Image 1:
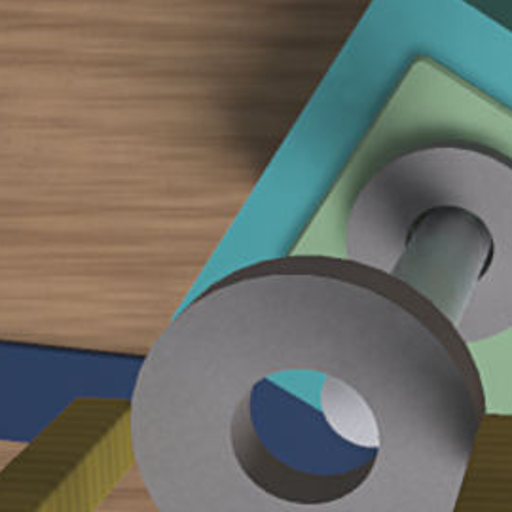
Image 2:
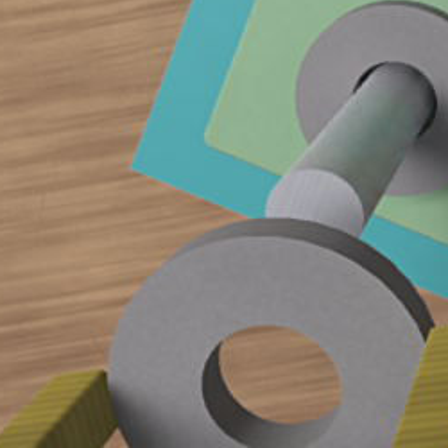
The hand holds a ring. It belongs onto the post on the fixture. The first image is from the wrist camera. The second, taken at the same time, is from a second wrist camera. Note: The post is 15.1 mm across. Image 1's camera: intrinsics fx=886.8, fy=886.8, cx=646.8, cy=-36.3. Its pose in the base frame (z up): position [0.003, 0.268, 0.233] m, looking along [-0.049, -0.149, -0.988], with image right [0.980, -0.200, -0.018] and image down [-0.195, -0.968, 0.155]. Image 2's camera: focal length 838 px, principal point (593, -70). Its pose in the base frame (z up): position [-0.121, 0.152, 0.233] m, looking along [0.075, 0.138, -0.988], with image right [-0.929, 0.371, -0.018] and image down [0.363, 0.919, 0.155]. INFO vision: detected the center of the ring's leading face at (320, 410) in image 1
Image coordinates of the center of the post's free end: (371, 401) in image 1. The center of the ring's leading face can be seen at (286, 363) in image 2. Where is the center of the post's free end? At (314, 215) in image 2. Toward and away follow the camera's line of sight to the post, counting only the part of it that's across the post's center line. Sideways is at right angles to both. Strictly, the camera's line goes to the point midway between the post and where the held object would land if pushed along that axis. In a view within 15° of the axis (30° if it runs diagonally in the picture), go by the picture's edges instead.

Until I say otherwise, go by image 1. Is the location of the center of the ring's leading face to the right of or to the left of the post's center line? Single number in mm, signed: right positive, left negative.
-5.5
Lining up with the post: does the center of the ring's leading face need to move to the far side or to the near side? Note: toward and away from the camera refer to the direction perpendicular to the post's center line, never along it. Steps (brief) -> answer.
Image 1: leading end at (320, 410), post at (371, 401)
Image 2: leading end at (286, 363), post at (314, 215)
Let g be the gap along the axis, d the offset away from image 1's camera, and s the offset to the right in image 1
s ≈ -5.5 mm
In image 1 it looks 3.3 mm out along the axis: 0.62 g + 0.78 d + 0.02 s = 3.3
In image 2 it looks 16.8 mm out along the axis: 0.55 g - 0.8 d + 0.24 s = 16.8
Solving: g = 18.2 mm, d = -10.1 mm
Answer: far side
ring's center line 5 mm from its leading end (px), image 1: (304, 437)
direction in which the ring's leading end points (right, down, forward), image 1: [0.02, -0.16, 0.99]
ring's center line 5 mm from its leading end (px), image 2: (271, 389)
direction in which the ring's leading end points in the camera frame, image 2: [0.02, -0.16, 0.99]
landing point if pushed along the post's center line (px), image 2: (331, 284)
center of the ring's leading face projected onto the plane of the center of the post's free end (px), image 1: (368, 328)
